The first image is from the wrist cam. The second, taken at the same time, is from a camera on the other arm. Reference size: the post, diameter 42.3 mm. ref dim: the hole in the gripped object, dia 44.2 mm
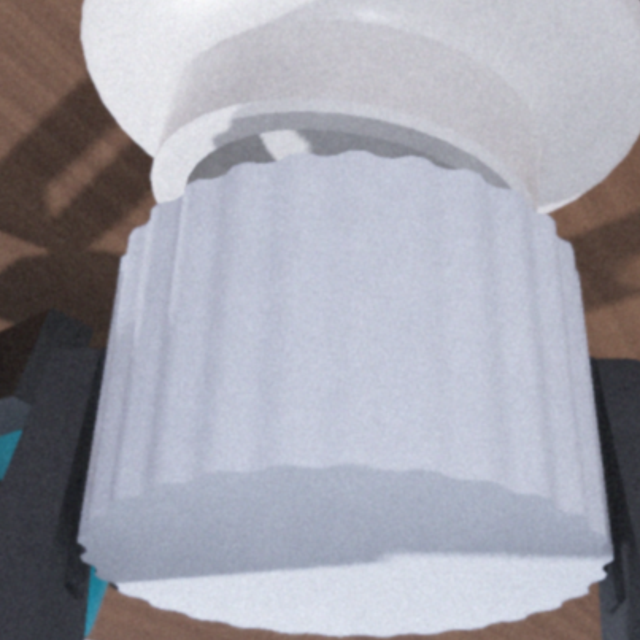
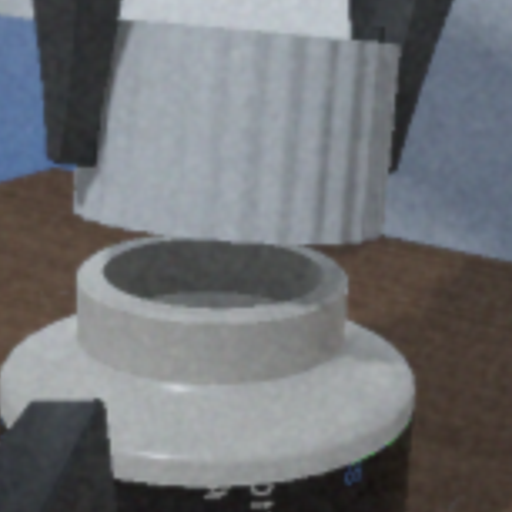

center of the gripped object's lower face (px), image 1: [347, 295]
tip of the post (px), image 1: [340, 221]
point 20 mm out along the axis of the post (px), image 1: [313, 391]
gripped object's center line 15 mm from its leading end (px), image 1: [345, 424]
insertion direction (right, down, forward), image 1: [0.14, -0.89, 0.44]
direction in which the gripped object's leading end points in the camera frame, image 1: [0.03, -0.84, 0.54]
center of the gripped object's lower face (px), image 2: [230, 219]
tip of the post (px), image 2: [214, 270]
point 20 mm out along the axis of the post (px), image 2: [219, 147]
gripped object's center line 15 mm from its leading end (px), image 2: [238, 123]
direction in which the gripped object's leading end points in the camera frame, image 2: [-0.09, 0.99, 0.05]
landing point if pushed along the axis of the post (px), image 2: [228, 270]
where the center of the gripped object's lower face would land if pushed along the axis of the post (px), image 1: [357, 227]
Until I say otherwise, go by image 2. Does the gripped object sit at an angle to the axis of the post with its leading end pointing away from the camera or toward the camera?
toward
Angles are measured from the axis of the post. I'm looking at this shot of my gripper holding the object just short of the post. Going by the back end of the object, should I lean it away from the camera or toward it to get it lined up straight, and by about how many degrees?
Toward the camera, 9°
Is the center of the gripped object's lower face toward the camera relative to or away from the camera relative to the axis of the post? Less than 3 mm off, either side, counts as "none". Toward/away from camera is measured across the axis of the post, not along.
none
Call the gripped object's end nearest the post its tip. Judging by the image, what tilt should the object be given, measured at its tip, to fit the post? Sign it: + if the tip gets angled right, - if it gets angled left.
3°
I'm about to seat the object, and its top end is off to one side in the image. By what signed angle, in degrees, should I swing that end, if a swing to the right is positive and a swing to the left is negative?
-3°
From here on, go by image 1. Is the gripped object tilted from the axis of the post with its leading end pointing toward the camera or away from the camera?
away
